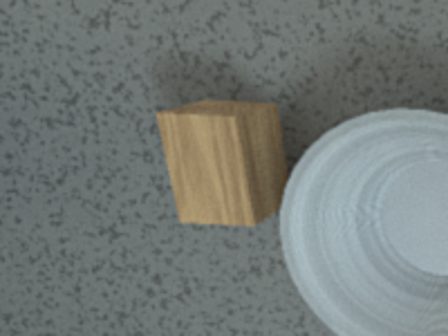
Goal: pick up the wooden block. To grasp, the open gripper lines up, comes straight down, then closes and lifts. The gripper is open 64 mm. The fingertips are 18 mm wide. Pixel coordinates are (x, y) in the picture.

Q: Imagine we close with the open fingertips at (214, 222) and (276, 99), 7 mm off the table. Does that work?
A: Yes
